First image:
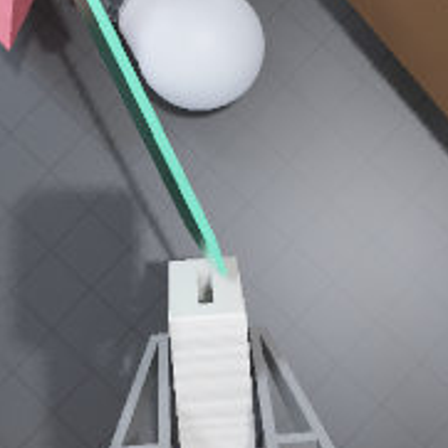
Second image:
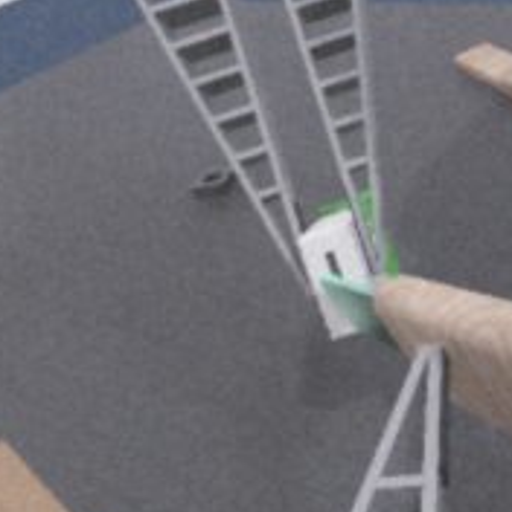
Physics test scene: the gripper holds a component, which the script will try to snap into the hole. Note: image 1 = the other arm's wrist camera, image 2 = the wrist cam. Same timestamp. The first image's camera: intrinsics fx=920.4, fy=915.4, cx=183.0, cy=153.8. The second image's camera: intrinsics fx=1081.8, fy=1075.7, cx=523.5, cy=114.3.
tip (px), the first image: (218, 269)
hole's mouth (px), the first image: (204, 284)
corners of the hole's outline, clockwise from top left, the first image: (196, 268), (210, 267), (214, 302), (198, 304)
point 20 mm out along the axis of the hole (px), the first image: (195, 175)
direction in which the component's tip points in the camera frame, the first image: [0.43, 0.88, 0.21]
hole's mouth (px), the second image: (339, 282)
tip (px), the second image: (332, 297)
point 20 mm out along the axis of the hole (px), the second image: (329, 298)
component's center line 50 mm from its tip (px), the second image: (389, 320)
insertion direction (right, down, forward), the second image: [-0.06, -0.03, 1.00]
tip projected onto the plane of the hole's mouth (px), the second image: (333, 296)
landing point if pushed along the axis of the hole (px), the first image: (218, 277)
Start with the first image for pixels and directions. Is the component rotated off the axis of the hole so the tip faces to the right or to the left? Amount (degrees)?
right, 21°
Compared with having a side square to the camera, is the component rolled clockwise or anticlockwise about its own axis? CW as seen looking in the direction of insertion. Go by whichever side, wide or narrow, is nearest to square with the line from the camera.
anticlockwise
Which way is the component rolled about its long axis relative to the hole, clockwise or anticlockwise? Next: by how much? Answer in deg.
anticlockwise, 15°
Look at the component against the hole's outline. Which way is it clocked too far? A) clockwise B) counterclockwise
B
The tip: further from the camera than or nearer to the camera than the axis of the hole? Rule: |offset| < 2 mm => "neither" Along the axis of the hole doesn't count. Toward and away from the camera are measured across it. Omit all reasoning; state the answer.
further
